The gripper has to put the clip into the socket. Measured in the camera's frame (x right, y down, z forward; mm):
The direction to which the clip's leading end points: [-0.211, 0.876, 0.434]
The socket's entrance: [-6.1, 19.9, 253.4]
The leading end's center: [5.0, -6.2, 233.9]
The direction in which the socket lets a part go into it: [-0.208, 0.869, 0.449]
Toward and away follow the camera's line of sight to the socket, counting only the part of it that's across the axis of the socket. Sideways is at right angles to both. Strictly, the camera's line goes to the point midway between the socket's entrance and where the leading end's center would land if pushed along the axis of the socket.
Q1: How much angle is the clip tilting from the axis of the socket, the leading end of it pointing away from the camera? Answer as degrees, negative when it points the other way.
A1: -1
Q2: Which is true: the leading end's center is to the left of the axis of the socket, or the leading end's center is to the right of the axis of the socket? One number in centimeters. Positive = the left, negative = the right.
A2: -0.5
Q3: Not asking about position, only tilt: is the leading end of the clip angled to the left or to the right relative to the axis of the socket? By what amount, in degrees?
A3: 0 deg
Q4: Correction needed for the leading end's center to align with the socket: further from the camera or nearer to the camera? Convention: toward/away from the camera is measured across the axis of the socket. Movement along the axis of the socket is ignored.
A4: further
